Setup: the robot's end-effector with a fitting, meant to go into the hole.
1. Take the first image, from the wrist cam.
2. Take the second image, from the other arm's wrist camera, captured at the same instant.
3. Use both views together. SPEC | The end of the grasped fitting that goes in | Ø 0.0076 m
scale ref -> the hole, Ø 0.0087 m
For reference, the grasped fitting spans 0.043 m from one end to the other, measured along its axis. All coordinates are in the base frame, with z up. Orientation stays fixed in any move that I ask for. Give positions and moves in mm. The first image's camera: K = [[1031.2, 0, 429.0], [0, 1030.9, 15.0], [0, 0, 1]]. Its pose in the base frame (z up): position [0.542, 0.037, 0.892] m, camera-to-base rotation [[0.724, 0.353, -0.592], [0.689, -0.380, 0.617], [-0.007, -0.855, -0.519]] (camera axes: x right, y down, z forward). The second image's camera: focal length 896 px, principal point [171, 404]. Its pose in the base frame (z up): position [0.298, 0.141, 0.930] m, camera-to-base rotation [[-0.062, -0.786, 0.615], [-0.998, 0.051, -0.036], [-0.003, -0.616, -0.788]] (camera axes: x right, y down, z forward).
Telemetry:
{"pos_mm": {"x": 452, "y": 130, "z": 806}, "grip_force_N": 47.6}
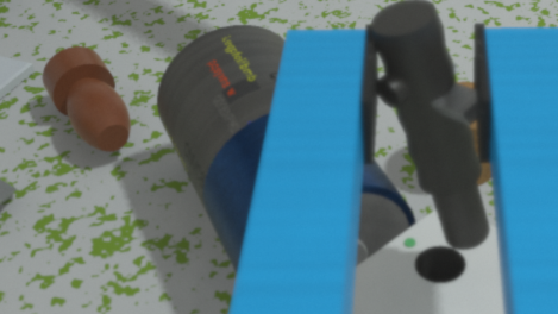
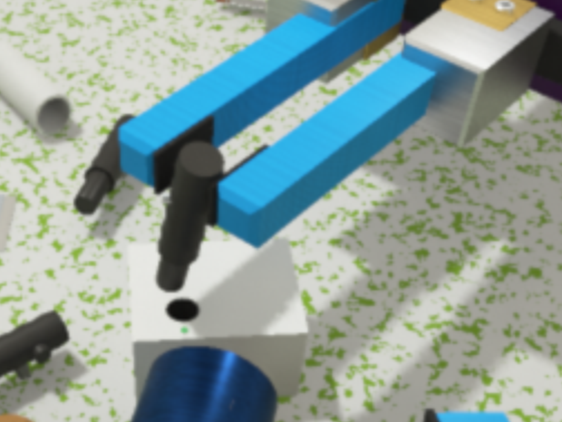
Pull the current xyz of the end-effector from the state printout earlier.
{"x": 452, "y": 130, "z": 806}

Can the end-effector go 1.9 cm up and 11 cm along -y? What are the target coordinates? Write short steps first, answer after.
Now at {"x": 452, "y": 130, "z": 806}
Move by {"x": 0, "y": -110, "z": 19}
x: 452 + 0 = 452
y: 130 - 110 = 20
z: 806 + 19 = 825
Answer: {"x": 452, "y": 20, "z": 825}
